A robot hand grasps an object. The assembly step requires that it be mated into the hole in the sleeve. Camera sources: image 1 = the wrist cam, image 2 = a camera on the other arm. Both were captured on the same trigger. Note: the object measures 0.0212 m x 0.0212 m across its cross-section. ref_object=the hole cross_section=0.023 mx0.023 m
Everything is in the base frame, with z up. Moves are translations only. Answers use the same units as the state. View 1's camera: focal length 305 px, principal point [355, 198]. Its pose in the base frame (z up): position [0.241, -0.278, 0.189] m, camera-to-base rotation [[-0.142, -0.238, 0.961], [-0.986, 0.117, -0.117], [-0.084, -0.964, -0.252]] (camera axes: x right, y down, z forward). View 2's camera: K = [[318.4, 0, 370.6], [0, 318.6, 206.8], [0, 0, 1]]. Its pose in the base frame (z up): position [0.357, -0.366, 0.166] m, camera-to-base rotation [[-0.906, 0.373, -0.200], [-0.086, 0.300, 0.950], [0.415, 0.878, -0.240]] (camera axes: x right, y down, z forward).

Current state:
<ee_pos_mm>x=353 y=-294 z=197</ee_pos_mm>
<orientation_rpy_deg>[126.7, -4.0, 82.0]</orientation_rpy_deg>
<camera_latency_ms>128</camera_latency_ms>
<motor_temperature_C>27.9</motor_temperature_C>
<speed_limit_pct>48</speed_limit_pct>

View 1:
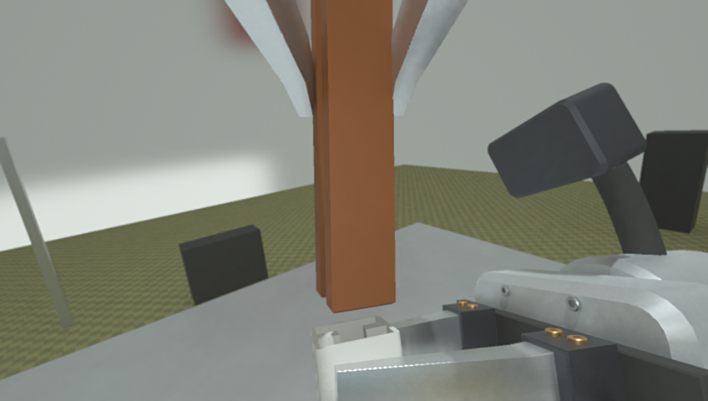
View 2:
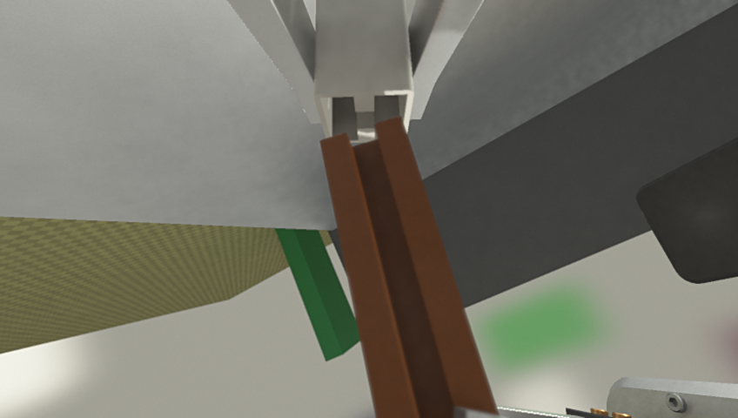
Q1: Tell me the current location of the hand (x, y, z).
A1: x=353 y=-294 z=197
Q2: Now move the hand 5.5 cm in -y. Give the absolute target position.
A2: x=353 y=-349 z=197
